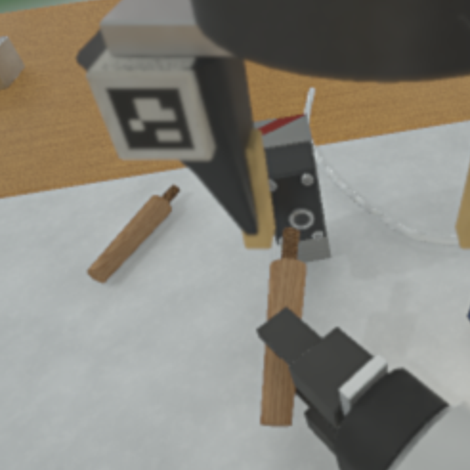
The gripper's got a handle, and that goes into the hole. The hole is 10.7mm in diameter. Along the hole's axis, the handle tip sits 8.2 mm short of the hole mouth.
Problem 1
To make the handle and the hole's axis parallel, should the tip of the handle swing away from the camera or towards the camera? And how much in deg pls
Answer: 19 deg away
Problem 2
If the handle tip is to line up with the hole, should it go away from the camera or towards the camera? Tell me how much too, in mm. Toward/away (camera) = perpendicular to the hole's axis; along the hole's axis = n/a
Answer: 1 mm towards
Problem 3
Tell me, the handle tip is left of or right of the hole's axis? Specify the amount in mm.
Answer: 7 mm left
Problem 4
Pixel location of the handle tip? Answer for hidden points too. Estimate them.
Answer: x=291, y=231
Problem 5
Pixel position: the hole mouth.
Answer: x=301, y=219
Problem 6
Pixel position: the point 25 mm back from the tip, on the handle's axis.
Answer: x=288, y=269
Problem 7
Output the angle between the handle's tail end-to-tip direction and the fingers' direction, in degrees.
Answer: 49
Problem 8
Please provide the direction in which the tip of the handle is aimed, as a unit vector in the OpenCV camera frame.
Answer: [0.02, -0.89, 0.46]
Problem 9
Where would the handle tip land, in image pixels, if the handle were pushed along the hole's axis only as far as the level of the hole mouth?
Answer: x=290, y=222
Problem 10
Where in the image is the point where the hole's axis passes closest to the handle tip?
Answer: x=303, y=228
